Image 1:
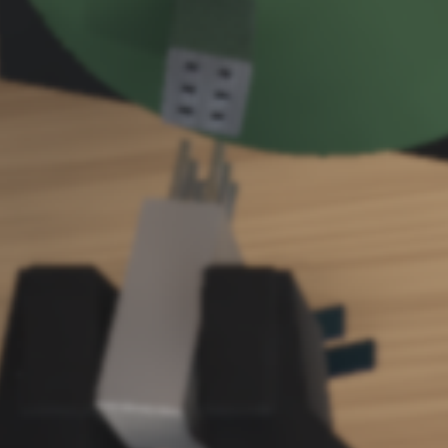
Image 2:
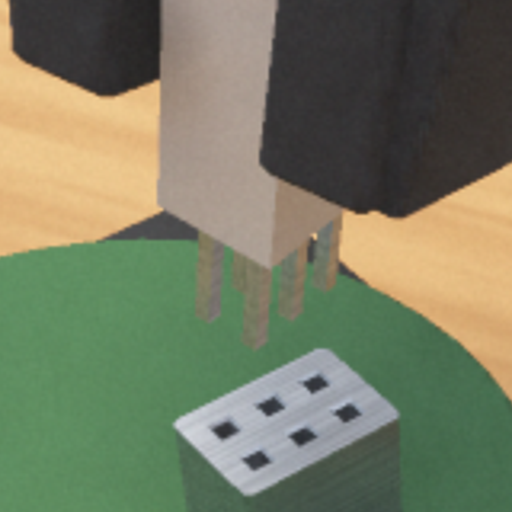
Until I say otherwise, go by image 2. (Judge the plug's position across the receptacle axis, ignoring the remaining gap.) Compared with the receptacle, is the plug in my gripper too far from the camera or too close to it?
It's too far from the camera.

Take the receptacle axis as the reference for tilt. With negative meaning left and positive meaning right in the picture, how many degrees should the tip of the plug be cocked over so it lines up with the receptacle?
8°

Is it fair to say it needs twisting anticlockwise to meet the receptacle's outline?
No

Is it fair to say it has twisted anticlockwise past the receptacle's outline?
Yes

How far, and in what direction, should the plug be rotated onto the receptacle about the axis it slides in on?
18 degrees clockwise
